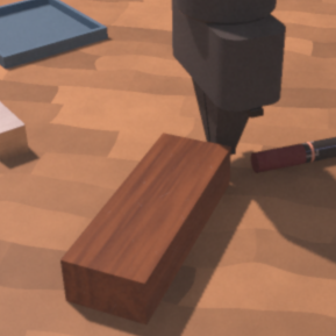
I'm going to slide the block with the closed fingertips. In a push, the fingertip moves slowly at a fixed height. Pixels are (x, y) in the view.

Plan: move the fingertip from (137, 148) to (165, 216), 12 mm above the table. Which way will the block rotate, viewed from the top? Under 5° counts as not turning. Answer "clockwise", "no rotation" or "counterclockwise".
clockwise
